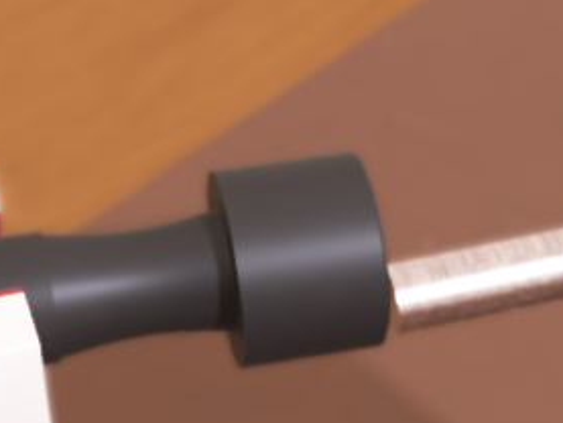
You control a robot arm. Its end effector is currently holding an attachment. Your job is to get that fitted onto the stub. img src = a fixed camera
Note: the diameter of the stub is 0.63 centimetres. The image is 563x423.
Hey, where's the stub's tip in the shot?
[389, 300]
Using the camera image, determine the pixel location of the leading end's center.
[367, 248]
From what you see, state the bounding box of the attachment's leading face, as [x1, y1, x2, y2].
[345, 151, 391, 345]
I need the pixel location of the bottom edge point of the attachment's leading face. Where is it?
[382, 346]
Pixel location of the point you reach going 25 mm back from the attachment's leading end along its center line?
[75, 292]
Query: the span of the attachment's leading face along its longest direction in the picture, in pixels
197 px
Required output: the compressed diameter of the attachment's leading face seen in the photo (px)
34 px
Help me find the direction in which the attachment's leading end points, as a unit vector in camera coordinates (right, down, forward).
[0.96, -0.15, 0.25]
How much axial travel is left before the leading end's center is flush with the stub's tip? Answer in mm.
2 mm
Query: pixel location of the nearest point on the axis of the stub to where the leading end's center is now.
[371, 304]
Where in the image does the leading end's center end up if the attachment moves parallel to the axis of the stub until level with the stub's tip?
[385, 244]
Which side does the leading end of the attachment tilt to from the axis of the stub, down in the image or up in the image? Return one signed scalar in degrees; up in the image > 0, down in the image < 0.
-3
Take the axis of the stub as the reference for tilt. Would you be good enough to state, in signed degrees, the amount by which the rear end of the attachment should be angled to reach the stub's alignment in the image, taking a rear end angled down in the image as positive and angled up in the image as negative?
+3°
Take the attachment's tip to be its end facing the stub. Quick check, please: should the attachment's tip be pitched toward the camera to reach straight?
No
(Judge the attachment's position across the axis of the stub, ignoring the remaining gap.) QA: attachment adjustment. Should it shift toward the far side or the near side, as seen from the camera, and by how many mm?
Far side, 3 mm
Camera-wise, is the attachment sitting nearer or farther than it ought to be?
nearer
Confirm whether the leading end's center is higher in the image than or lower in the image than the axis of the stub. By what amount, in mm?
higher, 5 mm
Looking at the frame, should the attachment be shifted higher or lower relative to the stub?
Lower
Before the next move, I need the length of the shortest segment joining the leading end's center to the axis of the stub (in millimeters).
6 mm
